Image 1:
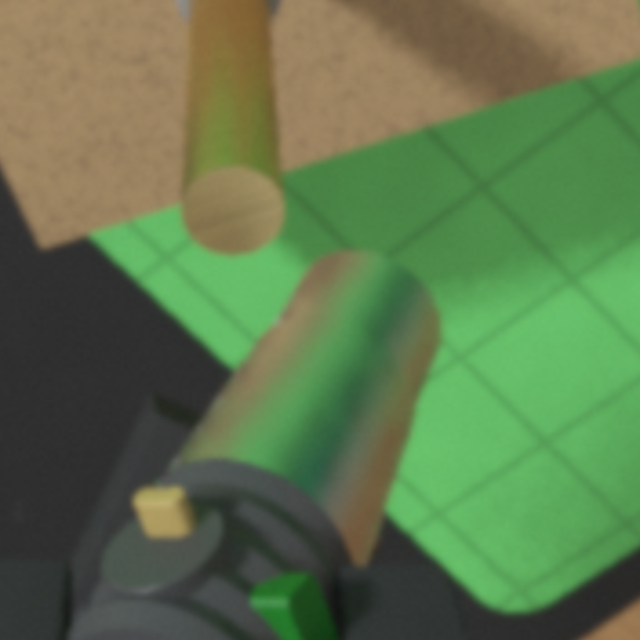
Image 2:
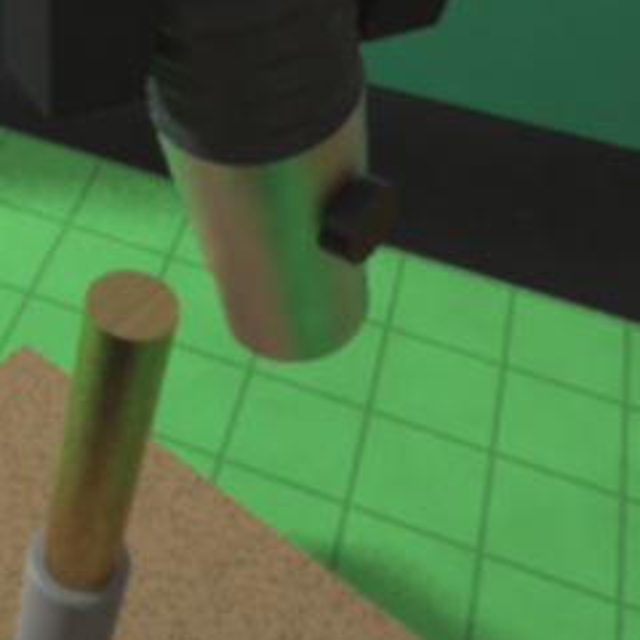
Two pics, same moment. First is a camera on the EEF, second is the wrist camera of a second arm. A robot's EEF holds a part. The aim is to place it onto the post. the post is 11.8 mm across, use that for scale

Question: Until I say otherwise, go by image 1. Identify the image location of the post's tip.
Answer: (232, 211)
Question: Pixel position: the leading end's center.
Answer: (368, 316)
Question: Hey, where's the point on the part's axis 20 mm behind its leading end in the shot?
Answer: (312, 427)
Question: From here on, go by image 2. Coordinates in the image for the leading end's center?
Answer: (294, 301)
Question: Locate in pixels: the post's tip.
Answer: (132, 303)
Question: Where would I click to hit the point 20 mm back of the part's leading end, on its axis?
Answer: (275, 199)
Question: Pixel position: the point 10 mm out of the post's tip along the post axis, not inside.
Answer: (144, 245)
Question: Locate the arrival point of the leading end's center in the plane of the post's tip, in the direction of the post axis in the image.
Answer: (285, 327)
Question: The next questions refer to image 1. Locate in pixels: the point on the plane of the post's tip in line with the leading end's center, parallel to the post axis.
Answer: (364, 290)
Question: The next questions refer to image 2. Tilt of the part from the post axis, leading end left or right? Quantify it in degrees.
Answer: 16.4° right
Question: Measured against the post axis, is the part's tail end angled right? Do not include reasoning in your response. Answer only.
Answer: No
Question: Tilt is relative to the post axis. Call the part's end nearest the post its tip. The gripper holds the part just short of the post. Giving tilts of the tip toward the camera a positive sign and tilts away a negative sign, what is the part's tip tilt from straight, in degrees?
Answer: -14.7°
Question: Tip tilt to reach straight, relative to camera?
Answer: 14.7° toward the camera.
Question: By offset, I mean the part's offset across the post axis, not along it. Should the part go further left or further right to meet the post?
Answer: left
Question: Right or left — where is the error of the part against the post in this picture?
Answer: Right
